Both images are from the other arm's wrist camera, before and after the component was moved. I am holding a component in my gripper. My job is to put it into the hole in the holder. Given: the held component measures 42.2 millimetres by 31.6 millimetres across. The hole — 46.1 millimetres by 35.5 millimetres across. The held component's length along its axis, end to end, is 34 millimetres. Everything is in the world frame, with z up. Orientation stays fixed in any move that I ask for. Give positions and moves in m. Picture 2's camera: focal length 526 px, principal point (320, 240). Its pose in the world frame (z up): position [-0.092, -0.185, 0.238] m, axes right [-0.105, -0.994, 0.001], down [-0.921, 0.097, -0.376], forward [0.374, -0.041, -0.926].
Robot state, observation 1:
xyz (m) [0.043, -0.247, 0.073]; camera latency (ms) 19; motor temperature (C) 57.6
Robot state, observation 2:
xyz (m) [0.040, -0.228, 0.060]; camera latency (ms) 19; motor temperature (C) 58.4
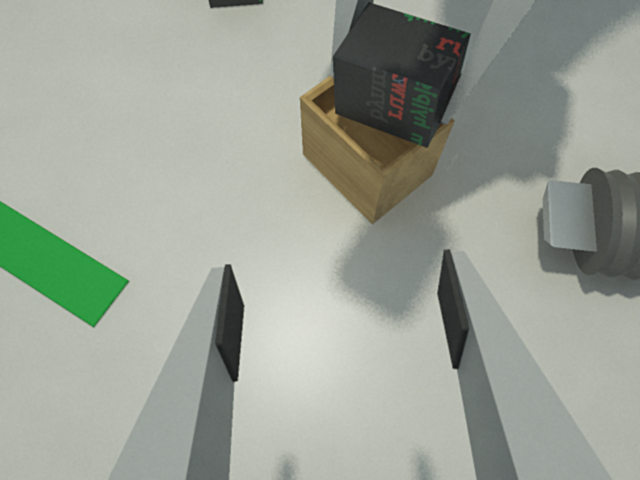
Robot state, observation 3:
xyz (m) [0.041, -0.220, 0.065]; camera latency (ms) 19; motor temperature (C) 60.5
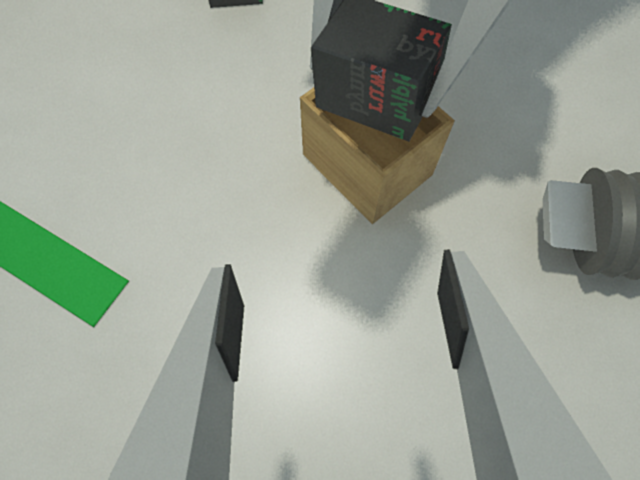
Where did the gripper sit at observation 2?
[0.040, -0.228, 0.060]
